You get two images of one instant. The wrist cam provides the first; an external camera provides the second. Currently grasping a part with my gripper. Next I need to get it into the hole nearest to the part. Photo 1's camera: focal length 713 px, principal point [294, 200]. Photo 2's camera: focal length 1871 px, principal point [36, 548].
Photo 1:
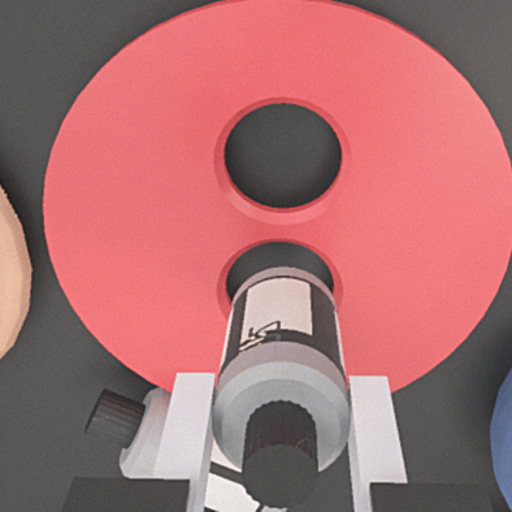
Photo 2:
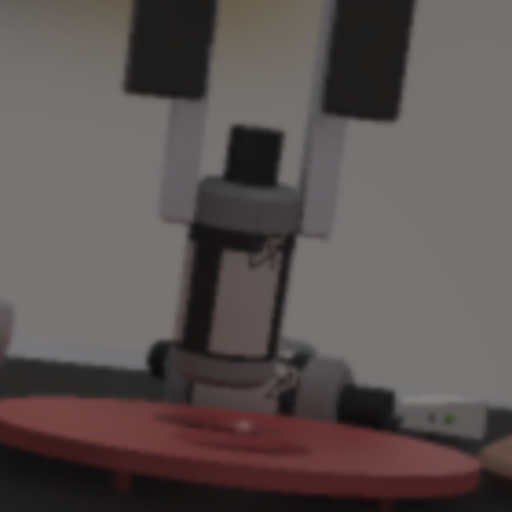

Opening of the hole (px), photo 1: [279, 293]
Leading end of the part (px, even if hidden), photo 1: [283, 312]
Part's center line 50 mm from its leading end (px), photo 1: [280, 449]
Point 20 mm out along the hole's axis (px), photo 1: [278, 343]
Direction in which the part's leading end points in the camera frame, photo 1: [0.00, -0.30, 0.95]
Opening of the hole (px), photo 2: [218, 424]
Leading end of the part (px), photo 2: [221, 377]
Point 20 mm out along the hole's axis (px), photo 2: [229, 339]
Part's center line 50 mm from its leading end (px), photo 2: [252, 160]
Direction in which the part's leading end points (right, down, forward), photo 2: [-0.11, 0.94, 0.32]
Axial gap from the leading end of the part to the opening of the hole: 11 mm
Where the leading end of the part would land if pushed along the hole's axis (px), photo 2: [215, 425]
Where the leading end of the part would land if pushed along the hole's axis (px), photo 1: [284, 286]

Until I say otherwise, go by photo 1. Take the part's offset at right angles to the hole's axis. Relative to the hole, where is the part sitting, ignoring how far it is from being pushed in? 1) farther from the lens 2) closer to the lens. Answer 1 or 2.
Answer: 2

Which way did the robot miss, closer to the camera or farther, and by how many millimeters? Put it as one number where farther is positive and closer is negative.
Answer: -2 mm

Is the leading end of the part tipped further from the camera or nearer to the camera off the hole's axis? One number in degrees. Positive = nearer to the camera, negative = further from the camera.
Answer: -8

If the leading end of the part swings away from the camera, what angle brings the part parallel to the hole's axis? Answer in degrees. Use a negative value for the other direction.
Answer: -8

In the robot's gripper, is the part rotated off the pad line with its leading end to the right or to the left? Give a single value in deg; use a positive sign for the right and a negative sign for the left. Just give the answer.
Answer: 0

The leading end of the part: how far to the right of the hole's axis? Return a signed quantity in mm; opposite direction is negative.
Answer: 1

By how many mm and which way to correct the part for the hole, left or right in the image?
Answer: 1 mm left

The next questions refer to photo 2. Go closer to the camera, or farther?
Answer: Farther.

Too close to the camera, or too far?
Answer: Too close.

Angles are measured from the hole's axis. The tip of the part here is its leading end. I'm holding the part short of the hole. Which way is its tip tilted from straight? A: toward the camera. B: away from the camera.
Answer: B
